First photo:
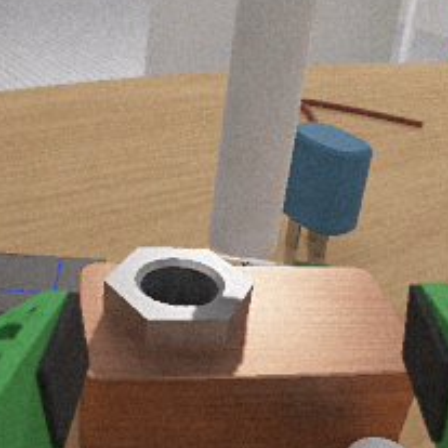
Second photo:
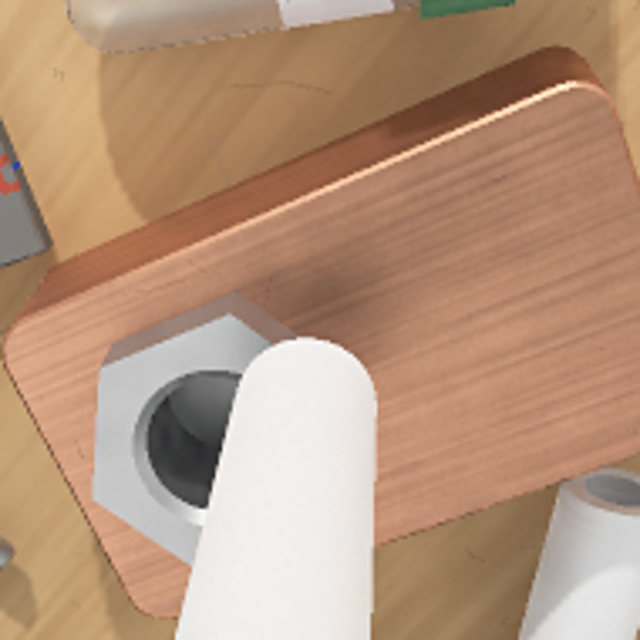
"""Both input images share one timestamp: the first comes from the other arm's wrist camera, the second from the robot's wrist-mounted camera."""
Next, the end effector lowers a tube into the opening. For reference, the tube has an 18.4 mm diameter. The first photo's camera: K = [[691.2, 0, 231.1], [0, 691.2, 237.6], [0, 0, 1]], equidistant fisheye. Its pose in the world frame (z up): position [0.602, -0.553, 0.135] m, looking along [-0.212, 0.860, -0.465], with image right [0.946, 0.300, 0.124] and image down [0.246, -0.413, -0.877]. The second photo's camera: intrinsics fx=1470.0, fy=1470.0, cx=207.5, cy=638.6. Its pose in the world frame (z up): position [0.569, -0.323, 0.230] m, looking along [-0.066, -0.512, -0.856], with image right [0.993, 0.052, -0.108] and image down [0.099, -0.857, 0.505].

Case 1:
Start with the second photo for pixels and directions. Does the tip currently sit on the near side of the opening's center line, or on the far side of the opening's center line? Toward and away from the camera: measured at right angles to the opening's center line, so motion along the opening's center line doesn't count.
near side
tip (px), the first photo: [241, 241]
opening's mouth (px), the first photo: [180, 280]
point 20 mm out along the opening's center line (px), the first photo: [187, 212]
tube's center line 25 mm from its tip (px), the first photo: [254, 153]
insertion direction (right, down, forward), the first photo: [-0.12, 0.88, 0.46]
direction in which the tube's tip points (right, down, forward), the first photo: [-0.12, 0.88, 0.46]
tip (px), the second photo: [305, 406]
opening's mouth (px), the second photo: [216, 450]
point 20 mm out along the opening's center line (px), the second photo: [200, 512]
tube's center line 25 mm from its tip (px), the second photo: [294, 486]
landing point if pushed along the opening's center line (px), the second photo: [309, 380]
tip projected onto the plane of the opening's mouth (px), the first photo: [237, 272]
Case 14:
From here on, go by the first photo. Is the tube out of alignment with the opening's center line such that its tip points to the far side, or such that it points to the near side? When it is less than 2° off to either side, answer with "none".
none
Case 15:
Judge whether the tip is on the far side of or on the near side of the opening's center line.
far side
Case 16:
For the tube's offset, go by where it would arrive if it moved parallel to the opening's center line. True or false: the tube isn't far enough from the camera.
False
